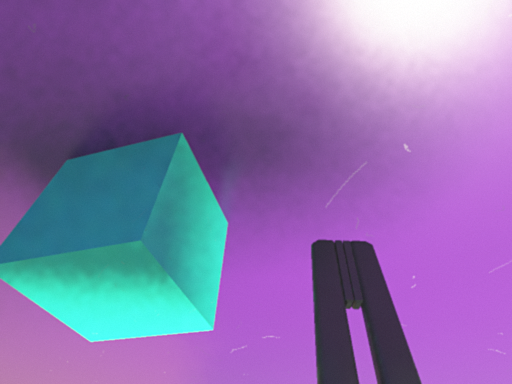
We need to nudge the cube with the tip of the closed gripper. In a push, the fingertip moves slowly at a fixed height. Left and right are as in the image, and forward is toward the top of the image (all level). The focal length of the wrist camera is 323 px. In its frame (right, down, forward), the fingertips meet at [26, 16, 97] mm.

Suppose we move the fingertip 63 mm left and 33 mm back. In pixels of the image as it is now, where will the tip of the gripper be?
[156, 294]

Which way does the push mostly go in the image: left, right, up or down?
left

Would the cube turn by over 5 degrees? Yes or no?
Yes
